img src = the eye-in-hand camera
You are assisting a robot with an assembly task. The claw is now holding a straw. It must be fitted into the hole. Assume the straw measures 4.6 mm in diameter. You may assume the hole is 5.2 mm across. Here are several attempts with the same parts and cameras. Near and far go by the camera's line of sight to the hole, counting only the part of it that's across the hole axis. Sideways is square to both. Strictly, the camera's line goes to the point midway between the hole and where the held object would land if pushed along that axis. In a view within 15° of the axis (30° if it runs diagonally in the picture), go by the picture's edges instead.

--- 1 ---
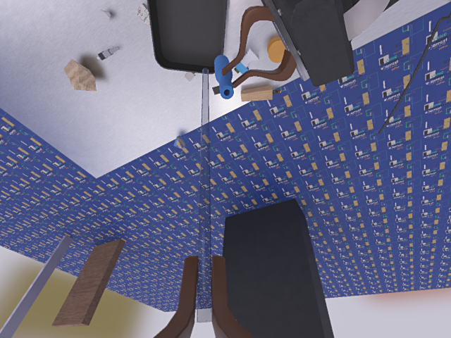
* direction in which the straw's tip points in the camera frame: [-0.06, -0.76, 0.64]

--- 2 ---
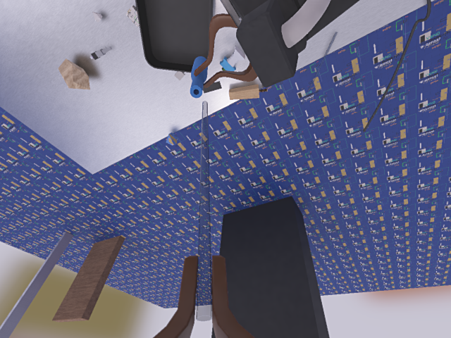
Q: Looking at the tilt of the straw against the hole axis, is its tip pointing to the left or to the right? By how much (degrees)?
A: left, 1°
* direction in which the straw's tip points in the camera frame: [-0.07, -0.62, 0.78]

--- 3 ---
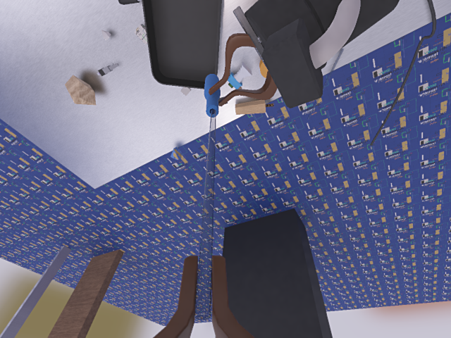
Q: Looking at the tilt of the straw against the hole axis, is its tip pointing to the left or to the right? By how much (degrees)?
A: right, 1°
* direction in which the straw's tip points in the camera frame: [-0.03, -0.58, 0.81]

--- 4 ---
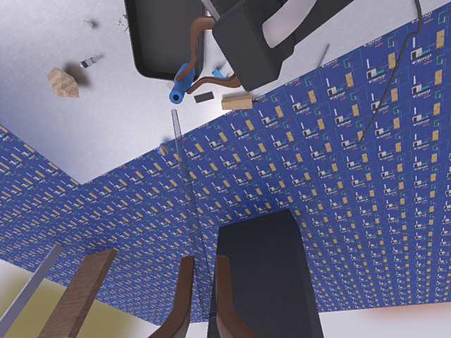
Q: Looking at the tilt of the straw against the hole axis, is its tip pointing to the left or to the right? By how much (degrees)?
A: left, 11°
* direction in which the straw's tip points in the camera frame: [-0.25, -0.58, 0.78]

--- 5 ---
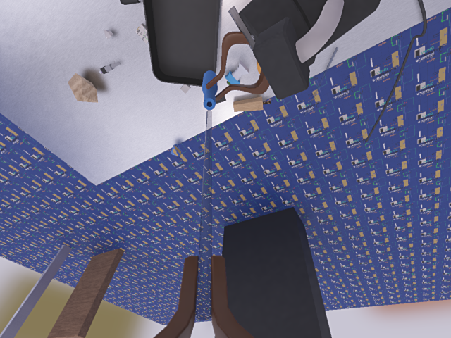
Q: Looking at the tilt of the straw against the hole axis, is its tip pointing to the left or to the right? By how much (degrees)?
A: 0°
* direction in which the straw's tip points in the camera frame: [-0.05, -0.58, 0.81]

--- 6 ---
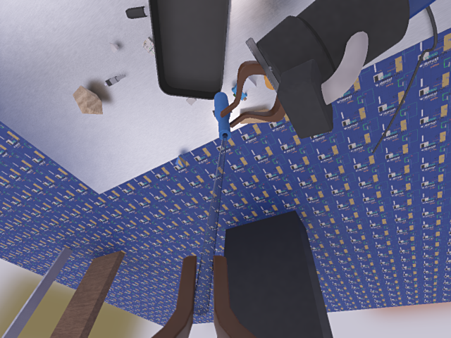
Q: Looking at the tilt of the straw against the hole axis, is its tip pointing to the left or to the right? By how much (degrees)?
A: right, 4°
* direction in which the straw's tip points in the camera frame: [0.04, -0.43, 0.90]

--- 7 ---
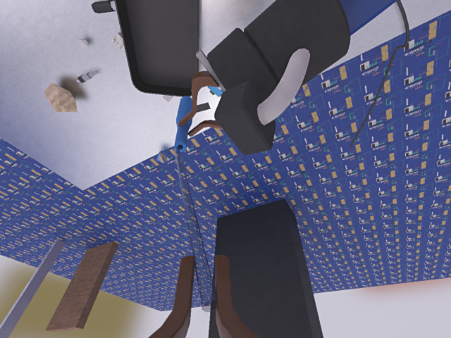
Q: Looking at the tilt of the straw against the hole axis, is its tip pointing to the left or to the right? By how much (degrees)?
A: left, 6°
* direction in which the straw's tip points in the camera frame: [-0.26, -0.35, 0.90]

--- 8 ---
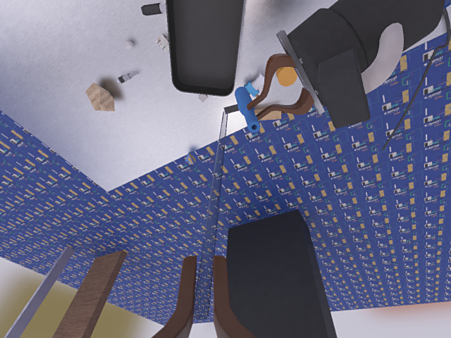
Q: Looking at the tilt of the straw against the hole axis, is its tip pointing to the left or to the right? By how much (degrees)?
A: right, 5°
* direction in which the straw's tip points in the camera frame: [0.04, -0.58, 0.82]
